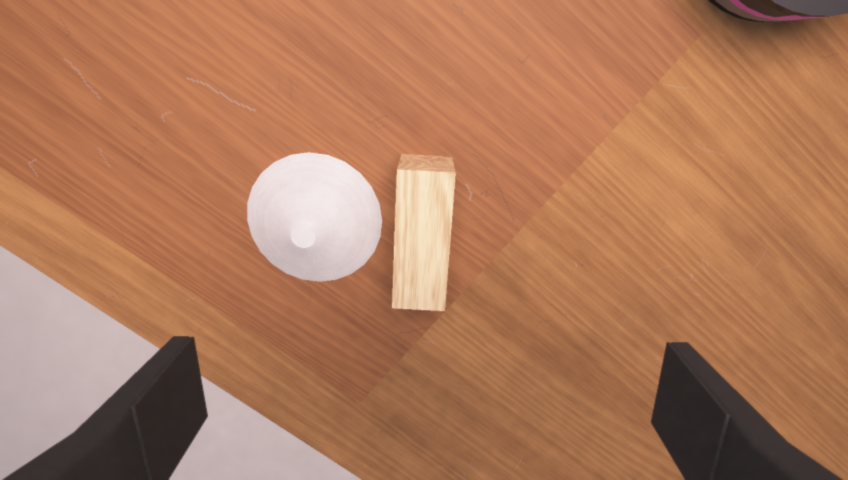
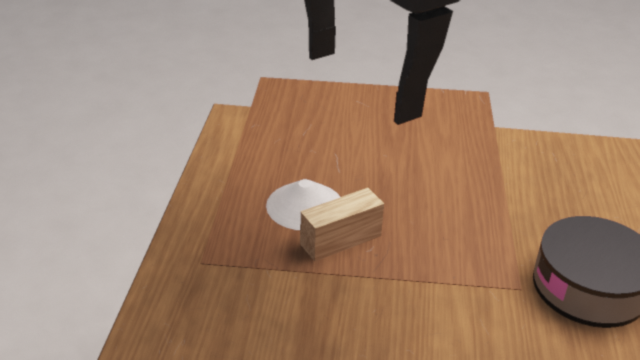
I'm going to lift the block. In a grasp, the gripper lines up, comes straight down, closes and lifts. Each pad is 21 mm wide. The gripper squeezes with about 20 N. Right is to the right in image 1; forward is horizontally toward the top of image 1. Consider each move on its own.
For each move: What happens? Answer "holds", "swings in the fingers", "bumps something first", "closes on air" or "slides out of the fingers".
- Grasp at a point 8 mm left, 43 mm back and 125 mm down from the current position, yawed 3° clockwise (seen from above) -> holds
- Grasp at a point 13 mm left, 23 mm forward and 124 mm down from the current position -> holds
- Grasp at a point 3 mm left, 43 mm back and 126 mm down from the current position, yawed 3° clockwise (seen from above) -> holds
